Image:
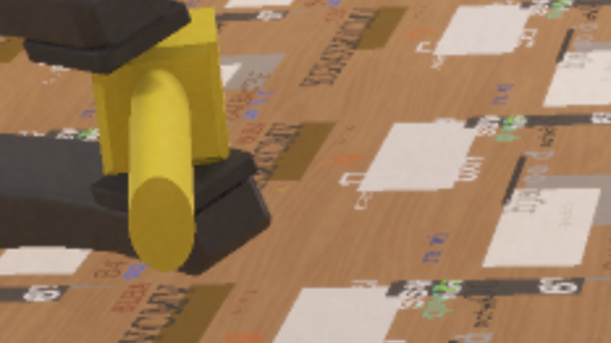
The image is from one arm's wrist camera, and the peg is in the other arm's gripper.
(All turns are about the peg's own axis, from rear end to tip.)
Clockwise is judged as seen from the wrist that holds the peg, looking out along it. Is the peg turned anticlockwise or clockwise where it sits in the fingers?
Anticlockwise
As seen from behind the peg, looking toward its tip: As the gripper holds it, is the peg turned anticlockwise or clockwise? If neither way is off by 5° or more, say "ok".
Anticlockwise
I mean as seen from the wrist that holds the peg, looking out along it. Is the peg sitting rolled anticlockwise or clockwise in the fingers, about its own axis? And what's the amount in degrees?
Anticlockwise, 16°
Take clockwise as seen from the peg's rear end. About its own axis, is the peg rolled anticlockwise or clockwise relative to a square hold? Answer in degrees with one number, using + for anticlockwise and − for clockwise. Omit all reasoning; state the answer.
16
